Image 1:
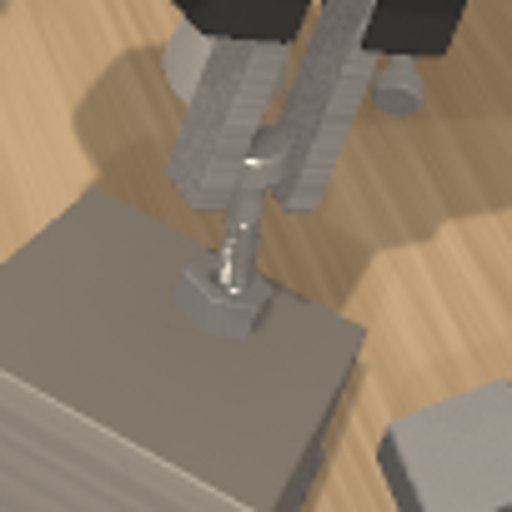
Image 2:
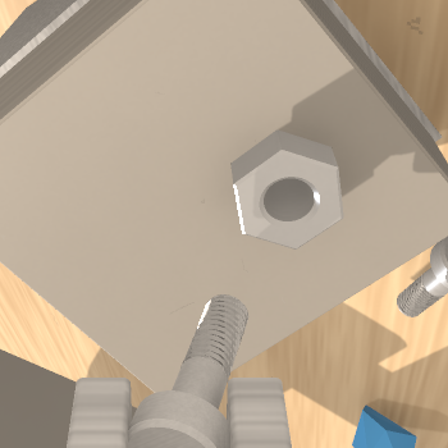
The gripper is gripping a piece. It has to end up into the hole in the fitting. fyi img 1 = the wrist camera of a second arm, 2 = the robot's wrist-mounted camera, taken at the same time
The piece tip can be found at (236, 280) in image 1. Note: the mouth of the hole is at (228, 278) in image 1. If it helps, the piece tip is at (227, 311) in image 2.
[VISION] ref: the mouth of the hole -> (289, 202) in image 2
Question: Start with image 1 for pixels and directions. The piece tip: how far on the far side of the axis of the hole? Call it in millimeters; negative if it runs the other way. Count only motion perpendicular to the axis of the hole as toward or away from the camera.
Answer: -14.6

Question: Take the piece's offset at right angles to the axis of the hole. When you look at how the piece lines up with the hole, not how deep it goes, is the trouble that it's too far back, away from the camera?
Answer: No

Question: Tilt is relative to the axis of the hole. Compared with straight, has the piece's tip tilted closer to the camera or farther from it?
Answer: Farther from the camera.

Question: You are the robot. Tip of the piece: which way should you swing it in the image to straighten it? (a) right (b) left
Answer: b

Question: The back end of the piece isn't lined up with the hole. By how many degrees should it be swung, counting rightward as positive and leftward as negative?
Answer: +13°
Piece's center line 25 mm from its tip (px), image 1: (252, 145)
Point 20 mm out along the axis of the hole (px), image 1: (270, 175)
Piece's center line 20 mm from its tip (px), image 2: (186, 422)
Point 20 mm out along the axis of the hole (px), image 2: (310, 296)
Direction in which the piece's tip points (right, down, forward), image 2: [0.28, -0.44, 0.85]
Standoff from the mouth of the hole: 8.3 mm
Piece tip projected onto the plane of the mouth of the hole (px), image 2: (224, 273)
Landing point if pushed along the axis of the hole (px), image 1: (218, 325)

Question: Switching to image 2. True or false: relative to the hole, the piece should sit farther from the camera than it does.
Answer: False

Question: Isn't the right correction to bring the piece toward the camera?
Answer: Yes
